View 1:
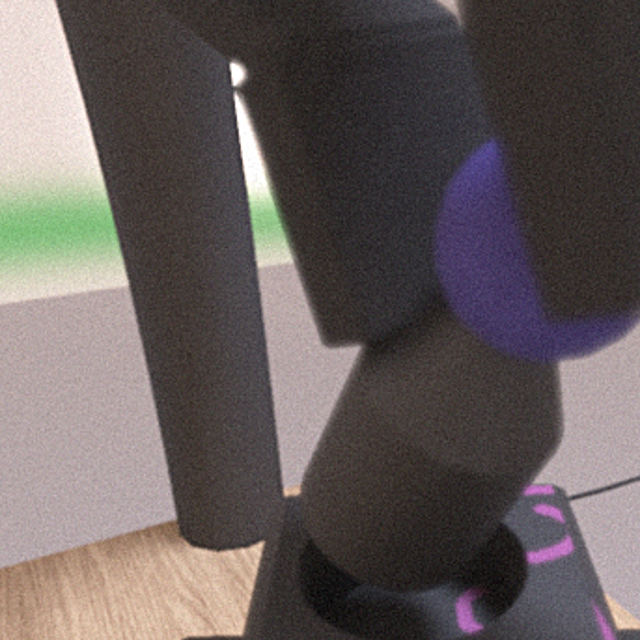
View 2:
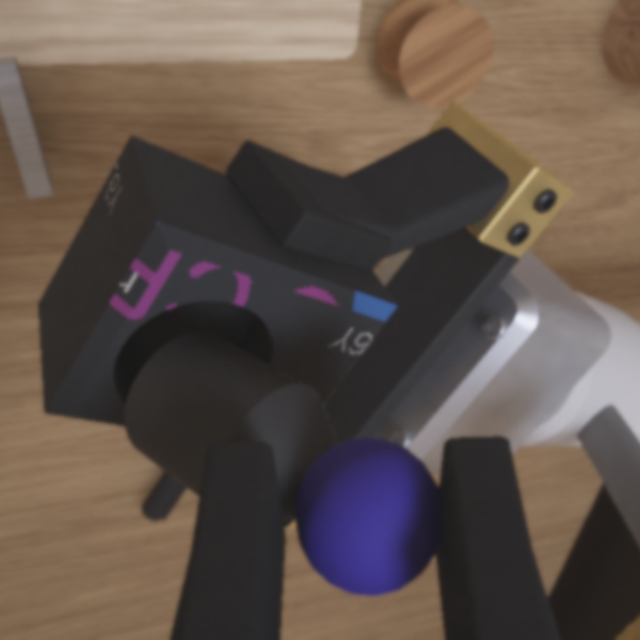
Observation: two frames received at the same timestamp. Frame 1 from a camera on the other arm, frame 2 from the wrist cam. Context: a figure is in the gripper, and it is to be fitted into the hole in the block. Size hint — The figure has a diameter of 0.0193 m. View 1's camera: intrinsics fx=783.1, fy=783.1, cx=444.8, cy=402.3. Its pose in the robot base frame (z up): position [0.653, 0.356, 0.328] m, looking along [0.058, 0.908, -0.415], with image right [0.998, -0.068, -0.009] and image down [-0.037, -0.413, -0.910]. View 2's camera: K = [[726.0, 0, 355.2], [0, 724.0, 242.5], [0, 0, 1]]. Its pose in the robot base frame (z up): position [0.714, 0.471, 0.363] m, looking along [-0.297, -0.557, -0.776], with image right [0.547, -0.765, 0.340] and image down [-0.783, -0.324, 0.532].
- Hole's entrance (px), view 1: (413, 561)
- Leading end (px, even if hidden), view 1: (389, 511)
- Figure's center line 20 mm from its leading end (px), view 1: (468, 382)
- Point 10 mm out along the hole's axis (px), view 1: (410, 478)
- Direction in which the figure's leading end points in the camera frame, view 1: [-0.39, 0.65, 0.65]
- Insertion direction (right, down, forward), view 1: [0.01, 0.90, 0.45]
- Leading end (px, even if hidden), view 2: (180, 393)
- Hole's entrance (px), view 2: (196, 364)
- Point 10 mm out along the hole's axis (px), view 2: (210, 411)
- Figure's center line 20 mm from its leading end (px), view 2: (277, 455)
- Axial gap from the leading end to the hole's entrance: 4.6 mm
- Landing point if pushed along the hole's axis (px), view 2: (174, 371)
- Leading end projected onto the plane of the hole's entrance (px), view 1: (391, 547)

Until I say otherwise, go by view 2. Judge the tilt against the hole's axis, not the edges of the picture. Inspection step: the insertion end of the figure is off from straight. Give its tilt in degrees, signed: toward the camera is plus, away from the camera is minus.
-6°

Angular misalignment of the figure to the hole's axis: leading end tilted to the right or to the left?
Left

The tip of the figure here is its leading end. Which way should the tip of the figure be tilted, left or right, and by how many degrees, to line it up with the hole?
Right, 29 degrees
